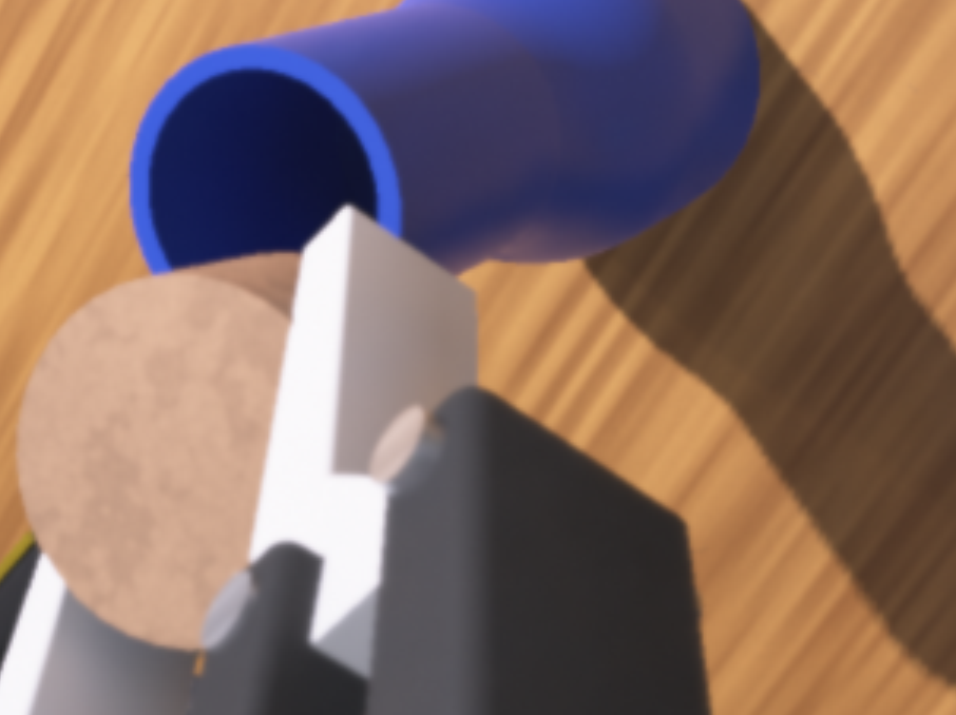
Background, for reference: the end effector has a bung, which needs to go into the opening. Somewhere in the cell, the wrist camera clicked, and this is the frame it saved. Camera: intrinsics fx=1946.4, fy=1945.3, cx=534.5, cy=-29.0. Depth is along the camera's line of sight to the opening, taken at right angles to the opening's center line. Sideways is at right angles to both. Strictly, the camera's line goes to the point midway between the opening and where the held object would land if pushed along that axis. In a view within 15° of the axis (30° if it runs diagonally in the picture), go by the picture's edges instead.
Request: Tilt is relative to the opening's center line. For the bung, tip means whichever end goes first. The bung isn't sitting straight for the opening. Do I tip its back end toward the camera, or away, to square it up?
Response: Away
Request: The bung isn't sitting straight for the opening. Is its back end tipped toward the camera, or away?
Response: Toward
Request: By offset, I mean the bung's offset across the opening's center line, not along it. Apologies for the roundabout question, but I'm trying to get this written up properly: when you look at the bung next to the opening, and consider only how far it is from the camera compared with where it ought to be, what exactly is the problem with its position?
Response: It's too close to the camera
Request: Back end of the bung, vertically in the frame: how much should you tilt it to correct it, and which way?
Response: 2°, down
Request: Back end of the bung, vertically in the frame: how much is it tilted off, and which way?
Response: 2°, up
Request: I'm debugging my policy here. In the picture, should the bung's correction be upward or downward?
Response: Upward
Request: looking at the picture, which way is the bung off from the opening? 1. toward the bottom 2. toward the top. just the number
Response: 1
